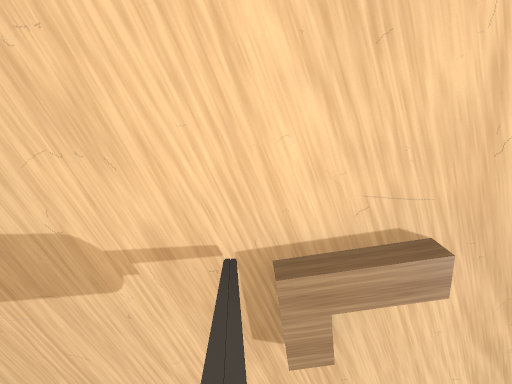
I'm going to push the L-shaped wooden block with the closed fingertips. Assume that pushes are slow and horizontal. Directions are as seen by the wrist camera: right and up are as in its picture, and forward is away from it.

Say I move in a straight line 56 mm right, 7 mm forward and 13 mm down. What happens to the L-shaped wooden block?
It slides, and turns clockwise by about 10° (seen from above).
